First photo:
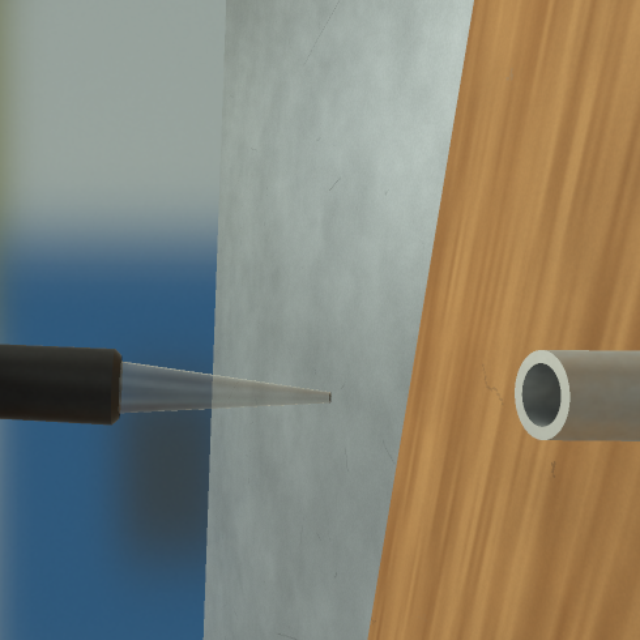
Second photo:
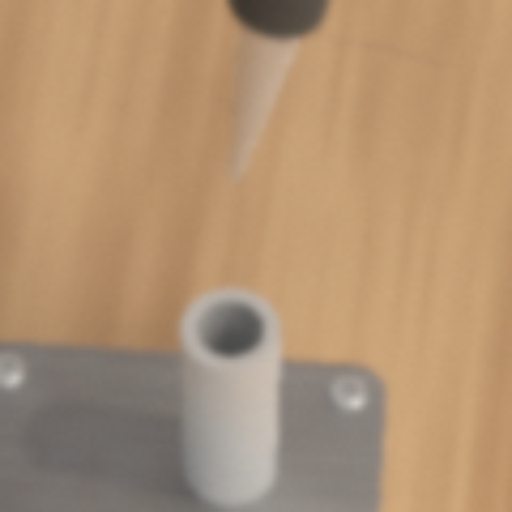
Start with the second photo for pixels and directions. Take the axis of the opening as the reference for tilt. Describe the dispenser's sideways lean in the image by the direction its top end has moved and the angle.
Right, 9°

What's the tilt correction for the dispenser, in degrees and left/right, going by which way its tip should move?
9° right

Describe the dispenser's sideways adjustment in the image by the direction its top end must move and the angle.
Left, 9°

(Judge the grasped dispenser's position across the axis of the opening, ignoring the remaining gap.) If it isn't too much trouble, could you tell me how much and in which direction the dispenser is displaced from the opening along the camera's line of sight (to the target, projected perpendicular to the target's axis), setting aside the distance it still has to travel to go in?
0.7 mm away from the camera

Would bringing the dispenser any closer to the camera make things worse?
No

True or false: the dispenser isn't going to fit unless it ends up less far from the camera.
True
